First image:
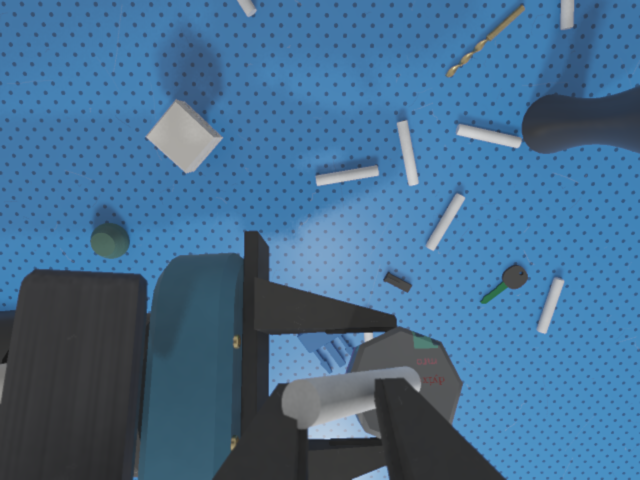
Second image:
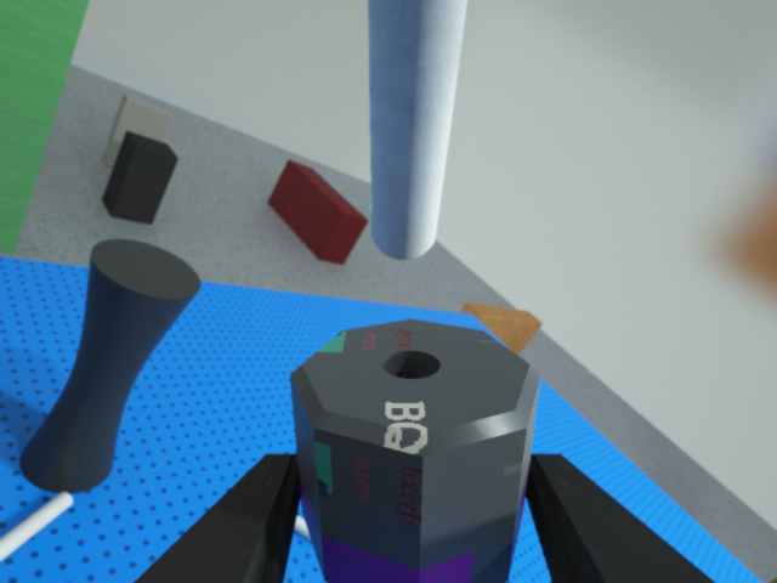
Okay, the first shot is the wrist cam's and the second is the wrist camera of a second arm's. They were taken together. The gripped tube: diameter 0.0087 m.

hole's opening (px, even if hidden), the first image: (405, 383)
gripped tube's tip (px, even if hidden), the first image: (407, 381)
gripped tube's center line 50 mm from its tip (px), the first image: (310, 401)
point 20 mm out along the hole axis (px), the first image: (418, 386)
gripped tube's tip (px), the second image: (403, 238)
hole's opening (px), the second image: (411, 364)
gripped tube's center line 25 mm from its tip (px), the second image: (413, 59)
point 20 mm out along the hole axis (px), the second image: (413, 242)
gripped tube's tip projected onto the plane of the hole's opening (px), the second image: (401, 375)
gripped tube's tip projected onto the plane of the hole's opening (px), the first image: (394, 379)
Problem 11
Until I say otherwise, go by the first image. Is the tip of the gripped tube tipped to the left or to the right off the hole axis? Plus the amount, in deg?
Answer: right, 33 deg
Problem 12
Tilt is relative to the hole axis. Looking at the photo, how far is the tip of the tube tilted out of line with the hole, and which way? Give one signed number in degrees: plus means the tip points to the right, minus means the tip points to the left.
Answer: 33°
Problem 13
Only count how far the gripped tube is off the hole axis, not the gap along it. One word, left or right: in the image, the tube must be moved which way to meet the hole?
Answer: right
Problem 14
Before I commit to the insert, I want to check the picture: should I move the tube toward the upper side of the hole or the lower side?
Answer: Move it toward the lower side in the picture.
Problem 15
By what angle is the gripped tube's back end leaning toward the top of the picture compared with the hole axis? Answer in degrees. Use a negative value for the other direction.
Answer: -2
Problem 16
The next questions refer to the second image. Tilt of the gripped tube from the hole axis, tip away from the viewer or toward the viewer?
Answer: away
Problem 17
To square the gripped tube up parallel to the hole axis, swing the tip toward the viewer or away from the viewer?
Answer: toward
